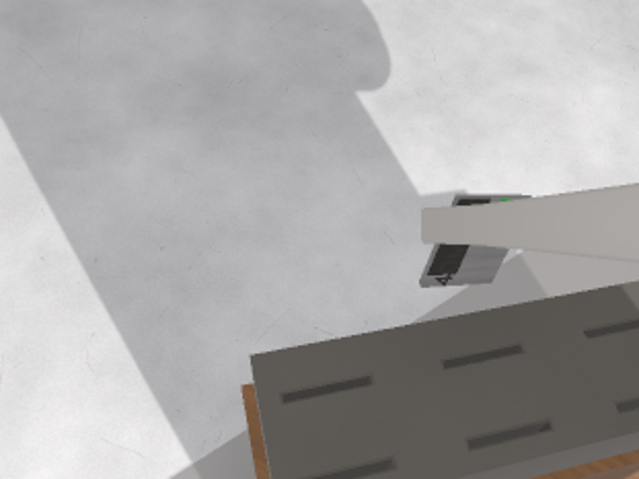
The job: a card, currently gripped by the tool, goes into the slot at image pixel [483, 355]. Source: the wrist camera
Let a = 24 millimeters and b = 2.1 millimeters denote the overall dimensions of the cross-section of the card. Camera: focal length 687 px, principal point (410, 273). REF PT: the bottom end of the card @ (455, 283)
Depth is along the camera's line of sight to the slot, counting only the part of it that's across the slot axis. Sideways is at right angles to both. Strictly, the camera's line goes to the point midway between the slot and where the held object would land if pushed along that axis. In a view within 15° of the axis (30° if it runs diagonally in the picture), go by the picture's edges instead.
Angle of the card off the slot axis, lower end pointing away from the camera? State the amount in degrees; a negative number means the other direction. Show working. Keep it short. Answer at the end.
If it were straight, the card would be seen about 31° from end-on
It's seen about 52° from end-on
Its rear end leans 52 - 31 = 21° farther from the camera, so its lower end points closer to the camera
=> -21
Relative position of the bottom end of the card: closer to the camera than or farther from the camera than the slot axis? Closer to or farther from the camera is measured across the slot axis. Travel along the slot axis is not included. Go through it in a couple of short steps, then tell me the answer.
Lower end at (455, 283), slot at (483, 355)
Gap along the axis ≈ 5.8 mm
Pushed straight in, it lands at (451, 292)
Its miss has a component of 41.5 px farther from the camera
Scale that way ≈ 2.99 px/mm
Offset = 41.5 / 2.99 = 13.9 mm
=> farther
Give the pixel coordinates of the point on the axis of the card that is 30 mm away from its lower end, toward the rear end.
(493, 202)
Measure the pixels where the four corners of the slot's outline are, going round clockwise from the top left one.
(442, 360), (520, 343), (523, 351), (444, 367)
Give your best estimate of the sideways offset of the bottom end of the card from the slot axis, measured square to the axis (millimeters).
21.5 mm
